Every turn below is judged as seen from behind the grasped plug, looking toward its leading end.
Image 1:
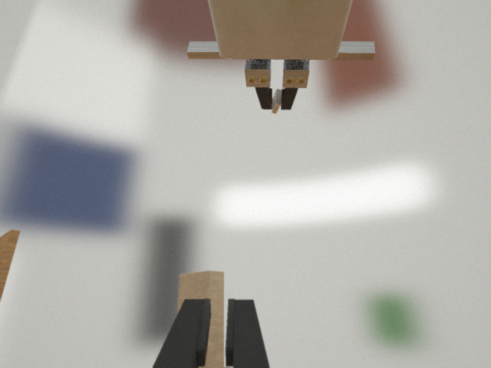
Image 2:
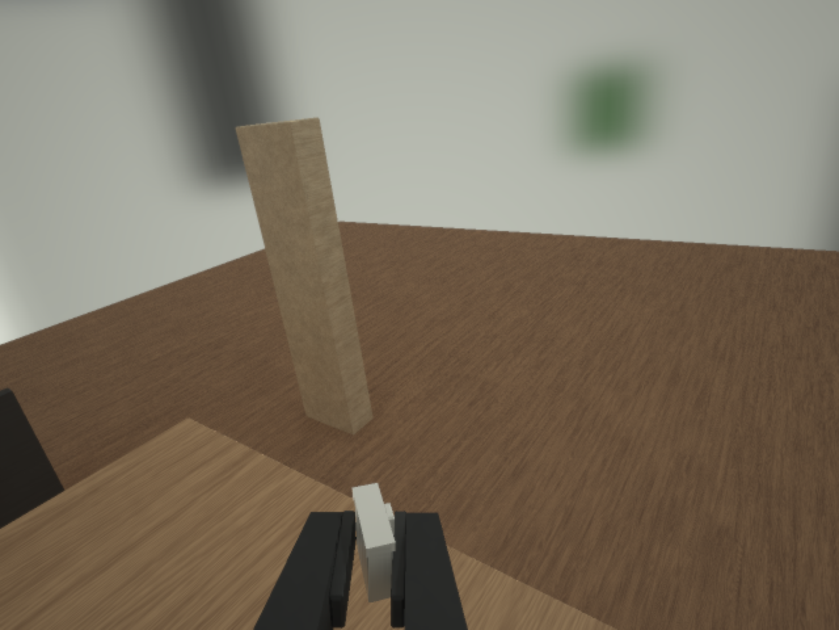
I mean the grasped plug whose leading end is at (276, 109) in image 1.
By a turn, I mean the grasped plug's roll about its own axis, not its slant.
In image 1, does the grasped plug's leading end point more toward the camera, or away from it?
toward

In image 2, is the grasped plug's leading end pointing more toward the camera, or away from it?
away

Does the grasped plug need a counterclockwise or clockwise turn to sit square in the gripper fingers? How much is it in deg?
clockwise, 16°
